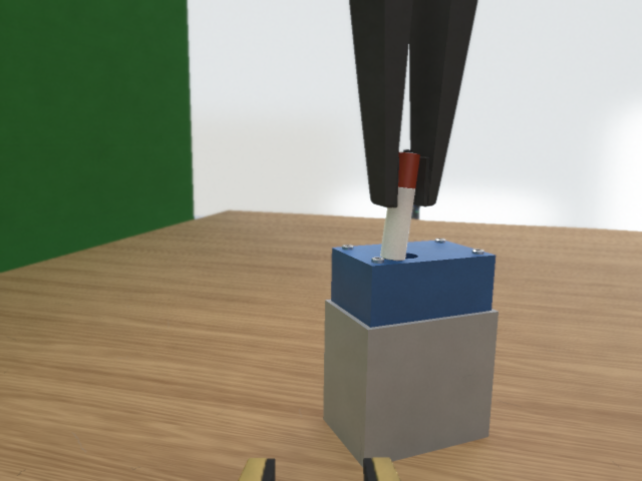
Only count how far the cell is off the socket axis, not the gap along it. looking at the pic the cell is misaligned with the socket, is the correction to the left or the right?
to the right

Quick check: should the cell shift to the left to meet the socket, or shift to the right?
It should shift to the right.

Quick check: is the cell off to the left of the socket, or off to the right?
It's off to the left.

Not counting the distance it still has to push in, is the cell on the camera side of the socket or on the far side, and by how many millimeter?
On the camera side, 9.7 mm.

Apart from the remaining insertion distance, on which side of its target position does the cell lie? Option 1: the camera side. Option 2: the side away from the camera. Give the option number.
1

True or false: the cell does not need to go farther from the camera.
False

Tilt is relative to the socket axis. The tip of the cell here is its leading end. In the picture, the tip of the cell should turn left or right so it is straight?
right

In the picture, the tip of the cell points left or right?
left

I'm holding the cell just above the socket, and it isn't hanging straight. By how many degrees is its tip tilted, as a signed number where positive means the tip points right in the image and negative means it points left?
-6°
